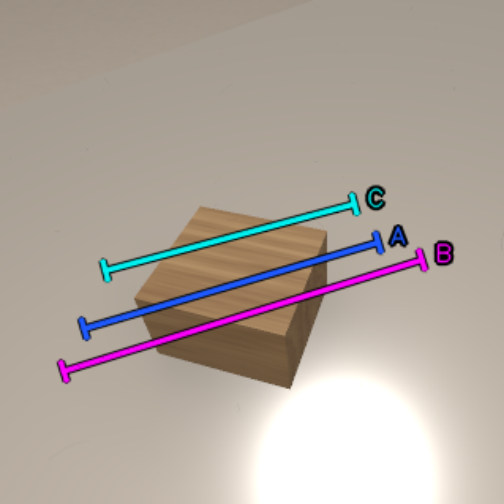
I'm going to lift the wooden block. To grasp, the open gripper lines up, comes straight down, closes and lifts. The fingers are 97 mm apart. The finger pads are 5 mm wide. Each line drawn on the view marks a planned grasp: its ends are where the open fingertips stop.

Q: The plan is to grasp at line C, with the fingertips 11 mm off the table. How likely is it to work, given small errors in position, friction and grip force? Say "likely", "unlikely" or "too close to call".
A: unlikely
